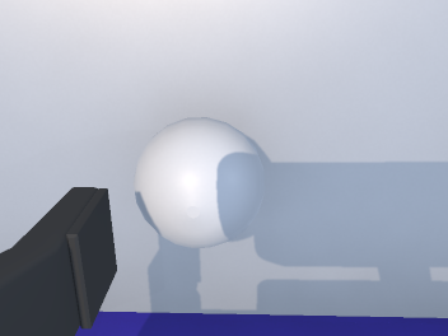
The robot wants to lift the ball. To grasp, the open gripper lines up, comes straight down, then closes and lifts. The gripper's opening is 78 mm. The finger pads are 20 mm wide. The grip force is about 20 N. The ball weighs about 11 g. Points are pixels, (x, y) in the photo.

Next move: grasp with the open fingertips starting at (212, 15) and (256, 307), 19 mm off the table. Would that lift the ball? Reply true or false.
true
